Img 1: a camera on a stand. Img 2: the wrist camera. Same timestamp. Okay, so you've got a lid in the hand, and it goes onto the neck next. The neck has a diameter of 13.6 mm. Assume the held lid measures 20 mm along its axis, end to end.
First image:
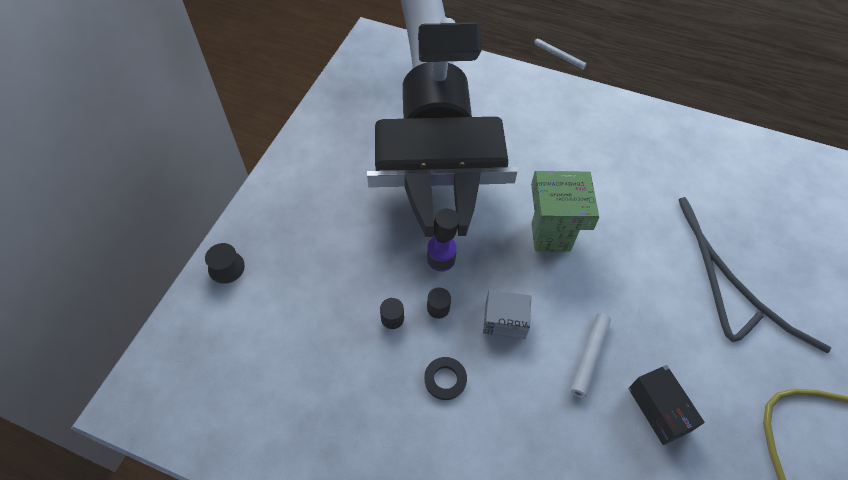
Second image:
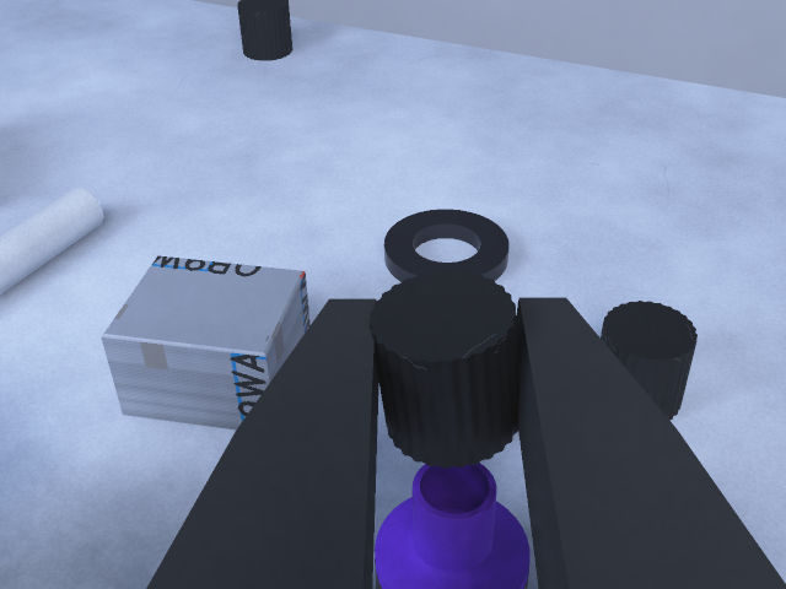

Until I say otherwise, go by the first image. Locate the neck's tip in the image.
[442, 237]

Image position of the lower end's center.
[444, 231]

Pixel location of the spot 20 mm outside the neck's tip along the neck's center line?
[443, 225]

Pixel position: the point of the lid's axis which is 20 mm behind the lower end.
[447, 218]

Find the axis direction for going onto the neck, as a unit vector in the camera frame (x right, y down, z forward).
[-0.01, 0.53, 0.85]

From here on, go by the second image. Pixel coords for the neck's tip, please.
[454, 486]

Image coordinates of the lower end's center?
[453, 417]

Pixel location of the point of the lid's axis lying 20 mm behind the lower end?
[442, 315]

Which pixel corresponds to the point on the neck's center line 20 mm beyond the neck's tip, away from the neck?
[457, 396]

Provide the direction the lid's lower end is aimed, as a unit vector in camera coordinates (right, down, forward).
[0.11, 0.80, 0.59]

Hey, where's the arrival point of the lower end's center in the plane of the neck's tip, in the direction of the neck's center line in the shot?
[451, 476]

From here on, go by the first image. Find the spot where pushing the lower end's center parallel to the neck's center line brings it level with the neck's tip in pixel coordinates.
[443, 239]

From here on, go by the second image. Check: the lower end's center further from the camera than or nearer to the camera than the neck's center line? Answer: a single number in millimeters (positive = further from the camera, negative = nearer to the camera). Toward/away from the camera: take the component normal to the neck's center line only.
2.1

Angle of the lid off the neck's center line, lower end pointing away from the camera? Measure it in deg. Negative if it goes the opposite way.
0

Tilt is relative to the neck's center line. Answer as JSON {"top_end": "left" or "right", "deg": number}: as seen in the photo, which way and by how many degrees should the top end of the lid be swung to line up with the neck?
{"top_end": "right", "deg": 6}

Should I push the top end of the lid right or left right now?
Right

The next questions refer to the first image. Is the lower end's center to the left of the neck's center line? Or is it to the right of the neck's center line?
Right

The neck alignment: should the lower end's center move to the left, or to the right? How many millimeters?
Left, 0.7 mm
